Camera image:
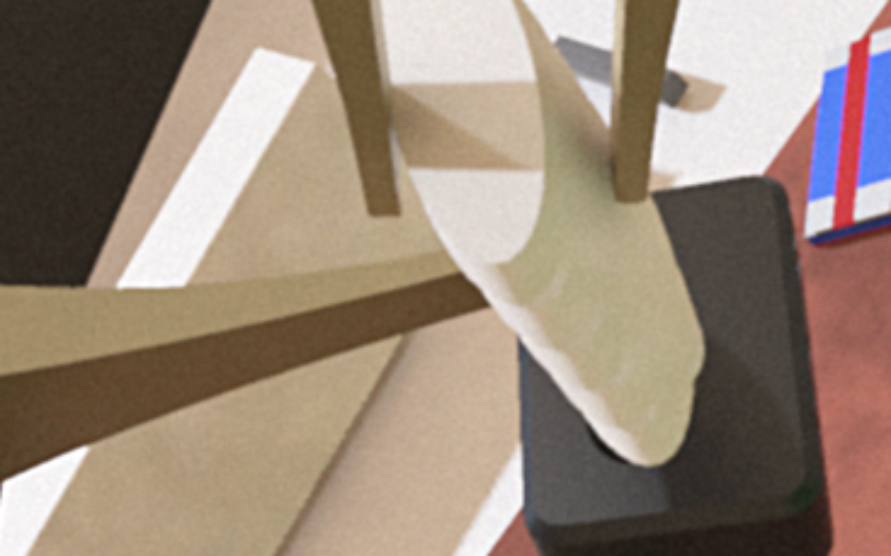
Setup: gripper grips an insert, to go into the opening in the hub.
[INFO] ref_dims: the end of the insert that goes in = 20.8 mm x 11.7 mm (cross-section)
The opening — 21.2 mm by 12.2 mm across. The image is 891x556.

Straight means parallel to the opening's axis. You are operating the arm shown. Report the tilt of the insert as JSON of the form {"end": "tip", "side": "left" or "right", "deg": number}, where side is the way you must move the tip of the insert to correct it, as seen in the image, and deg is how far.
{"end": "tip", "side": "left", "deg": 12}
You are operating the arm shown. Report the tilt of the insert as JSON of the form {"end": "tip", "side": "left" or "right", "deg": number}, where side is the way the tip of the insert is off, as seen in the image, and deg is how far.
{"end": "tip", "side": "right", "deg": 12}
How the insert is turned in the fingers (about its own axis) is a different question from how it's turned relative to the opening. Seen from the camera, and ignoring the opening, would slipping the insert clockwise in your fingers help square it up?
Yes
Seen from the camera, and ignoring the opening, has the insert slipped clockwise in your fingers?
No
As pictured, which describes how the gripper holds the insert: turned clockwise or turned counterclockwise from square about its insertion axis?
It's held turned counterclockwise from square.
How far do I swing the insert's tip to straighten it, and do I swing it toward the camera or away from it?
2°, away from the camera
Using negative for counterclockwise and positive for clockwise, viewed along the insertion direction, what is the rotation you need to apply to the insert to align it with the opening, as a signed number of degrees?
+12°
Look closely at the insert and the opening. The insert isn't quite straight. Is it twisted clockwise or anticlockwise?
anticlockwise
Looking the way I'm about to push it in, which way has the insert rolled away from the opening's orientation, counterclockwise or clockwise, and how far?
Counterclockwise, 12°.
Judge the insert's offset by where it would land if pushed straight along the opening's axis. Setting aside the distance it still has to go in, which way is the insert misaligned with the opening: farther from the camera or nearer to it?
Nearer
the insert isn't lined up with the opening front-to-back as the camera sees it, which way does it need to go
back, away from the camera
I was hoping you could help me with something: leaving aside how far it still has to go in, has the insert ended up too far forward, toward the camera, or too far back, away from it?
forward
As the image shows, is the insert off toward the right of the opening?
Yes
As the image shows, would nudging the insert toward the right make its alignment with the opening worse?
Yes
